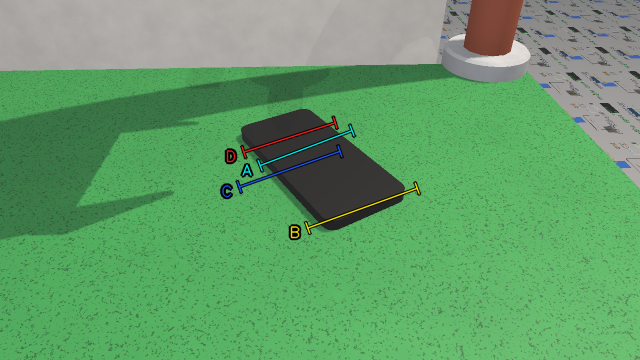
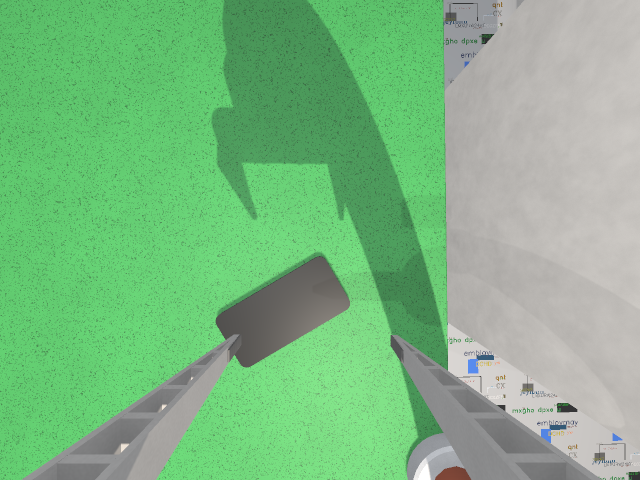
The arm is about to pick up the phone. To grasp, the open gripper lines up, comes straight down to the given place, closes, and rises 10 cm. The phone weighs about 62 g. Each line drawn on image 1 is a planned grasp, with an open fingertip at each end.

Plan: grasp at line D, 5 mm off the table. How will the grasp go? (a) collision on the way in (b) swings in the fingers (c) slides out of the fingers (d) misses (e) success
e
